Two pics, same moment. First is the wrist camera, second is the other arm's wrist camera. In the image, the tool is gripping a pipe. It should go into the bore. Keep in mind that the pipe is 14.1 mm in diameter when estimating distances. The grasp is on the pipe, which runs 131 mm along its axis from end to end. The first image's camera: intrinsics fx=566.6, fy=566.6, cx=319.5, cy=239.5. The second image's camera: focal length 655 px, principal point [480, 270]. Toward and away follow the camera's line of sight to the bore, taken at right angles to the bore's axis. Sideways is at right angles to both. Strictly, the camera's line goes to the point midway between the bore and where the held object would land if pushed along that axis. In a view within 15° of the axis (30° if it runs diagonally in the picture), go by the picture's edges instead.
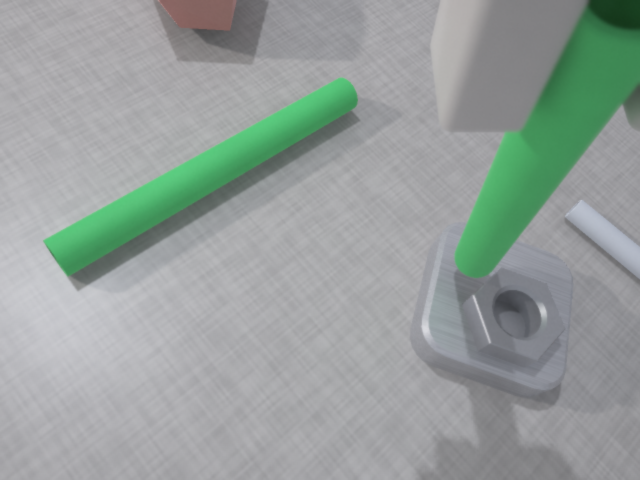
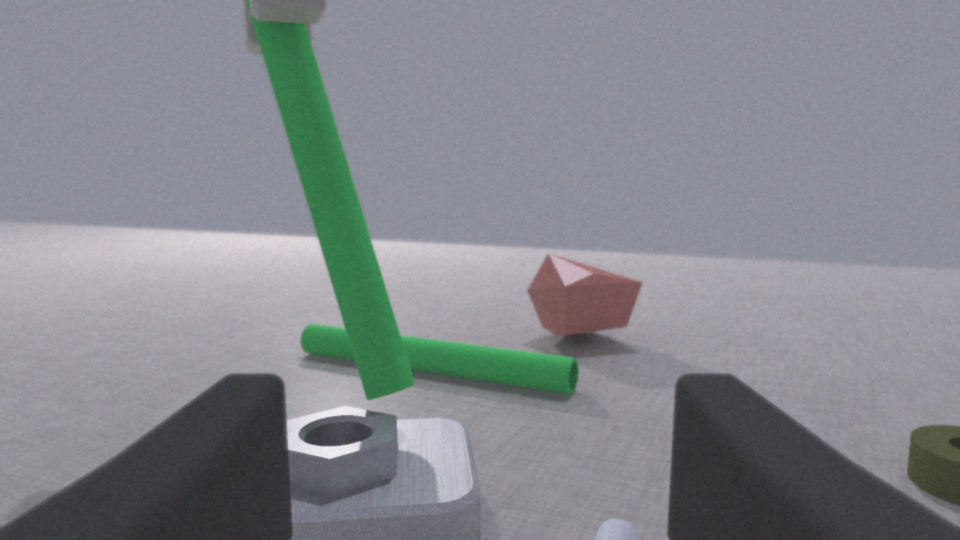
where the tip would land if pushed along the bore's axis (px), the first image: [472, 260]
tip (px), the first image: [475, 257]
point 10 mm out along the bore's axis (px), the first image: [535, 301]

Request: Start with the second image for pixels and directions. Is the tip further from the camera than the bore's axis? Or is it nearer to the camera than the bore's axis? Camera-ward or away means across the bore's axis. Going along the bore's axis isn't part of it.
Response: further

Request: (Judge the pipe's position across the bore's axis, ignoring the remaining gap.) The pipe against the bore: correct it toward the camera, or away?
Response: toward the camera
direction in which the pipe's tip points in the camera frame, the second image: [0.30, 0.95, -0.04]
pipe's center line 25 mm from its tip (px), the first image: [487, 237]

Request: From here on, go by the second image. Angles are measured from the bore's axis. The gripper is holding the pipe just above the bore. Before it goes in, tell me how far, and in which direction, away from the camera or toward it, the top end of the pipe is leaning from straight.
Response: 15 degrees, away from the camera

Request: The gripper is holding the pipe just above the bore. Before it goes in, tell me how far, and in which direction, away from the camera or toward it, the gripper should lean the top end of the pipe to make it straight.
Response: 15 degrees, toward the camera
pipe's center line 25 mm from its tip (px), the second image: [365, 306]
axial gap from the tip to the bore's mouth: 2.6 mm
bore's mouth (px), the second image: [338, 429]
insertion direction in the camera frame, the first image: [-0.18, 0.44, 0.88]

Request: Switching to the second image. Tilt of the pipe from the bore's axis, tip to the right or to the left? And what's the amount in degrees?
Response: 14 degrees right
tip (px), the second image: [391, 391]
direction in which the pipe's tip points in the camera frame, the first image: [0.12, 0.27, 0.96]
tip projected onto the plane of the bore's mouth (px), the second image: [391, 400]
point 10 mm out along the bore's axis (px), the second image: [336, 391]
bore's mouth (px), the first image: [519, 312]

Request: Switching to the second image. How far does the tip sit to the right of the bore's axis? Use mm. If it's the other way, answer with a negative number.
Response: 14.2

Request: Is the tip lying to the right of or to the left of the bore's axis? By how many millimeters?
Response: 14.2 mm right
